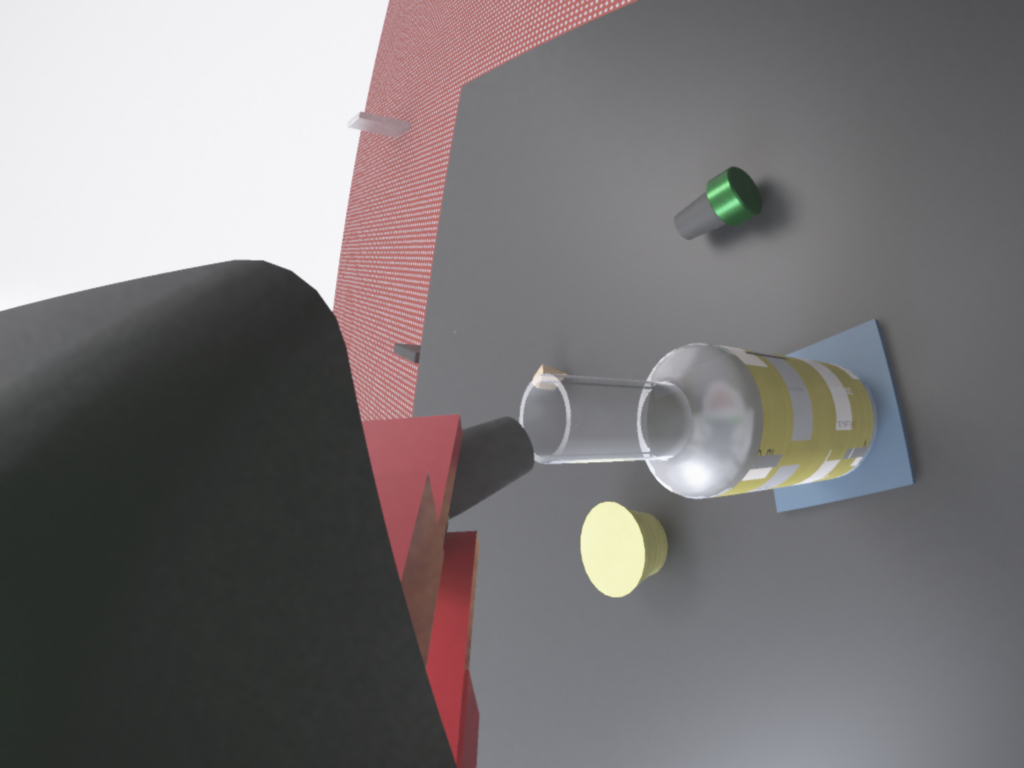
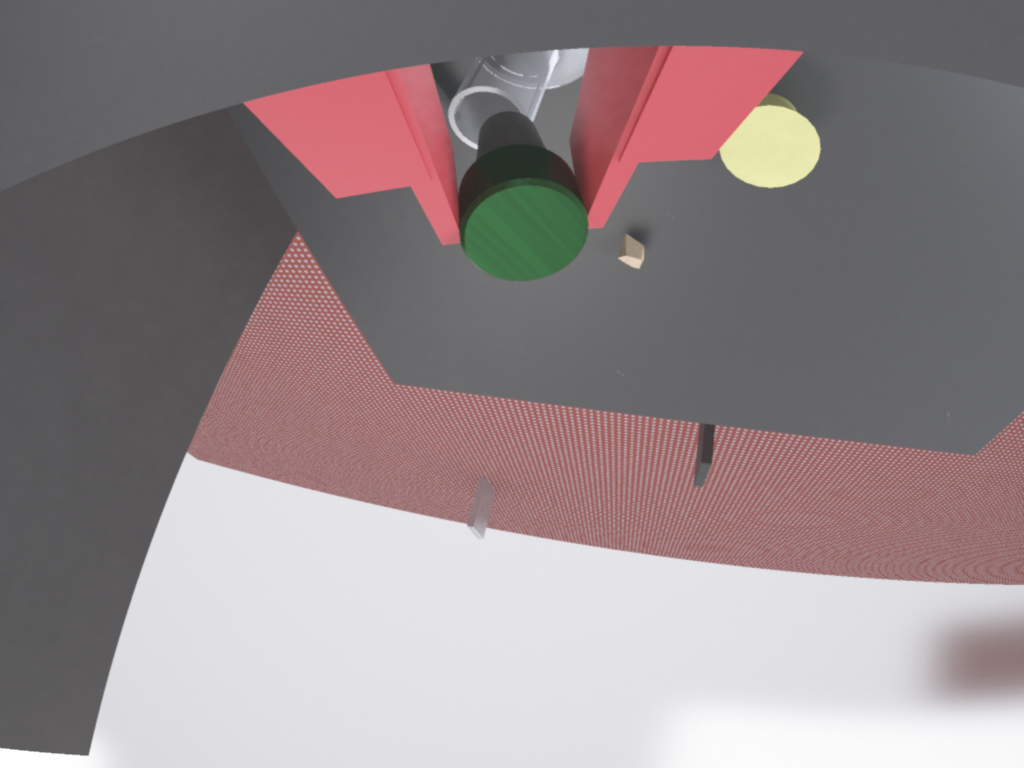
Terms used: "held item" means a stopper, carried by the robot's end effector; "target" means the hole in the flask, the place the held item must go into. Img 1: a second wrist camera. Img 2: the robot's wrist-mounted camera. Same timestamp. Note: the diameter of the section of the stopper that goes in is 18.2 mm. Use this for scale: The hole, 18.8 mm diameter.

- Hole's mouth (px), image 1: (543, 418)
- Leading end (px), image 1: (515, 445)
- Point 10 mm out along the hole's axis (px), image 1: (508, 417)
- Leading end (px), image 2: (507, 137)
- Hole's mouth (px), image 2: (488, 120)
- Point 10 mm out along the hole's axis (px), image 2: (478, 143)
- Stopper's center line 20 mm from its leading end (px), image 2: (515, 177)
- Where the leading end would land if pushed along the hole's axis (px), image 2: (514, 122)
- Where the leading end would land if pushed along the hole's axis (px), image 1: (538, 444)

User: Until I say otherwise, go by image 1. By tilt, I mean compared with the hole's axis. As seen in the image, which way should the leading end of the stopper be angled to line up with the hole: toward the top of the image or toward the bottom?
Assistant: bottom

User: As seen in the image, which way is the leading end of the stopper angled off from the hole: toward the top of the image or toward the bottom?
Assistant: top

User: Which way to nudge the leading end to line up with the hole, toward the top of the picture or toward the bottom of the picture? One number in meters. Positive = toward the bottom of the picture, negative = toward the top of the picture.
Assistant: -0.0064

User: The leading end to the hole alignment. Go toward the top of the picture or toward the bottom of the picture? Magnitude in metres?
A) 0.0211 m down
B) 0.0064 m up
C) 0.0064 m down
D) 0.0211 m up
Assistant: B

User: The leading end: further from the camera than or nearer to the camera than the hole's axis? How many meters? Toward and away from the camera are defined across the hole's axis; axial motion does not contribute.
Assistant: Further, 0.0023 m

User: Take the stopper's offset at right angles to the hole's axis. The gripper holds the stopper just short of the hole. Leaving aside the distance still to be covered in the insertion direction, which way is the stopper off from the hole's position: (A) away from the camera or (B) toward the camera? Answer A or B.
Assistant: A

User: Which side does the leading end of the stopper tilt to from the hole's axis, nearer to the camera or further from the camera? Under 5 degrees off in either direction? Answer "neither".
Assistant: neither
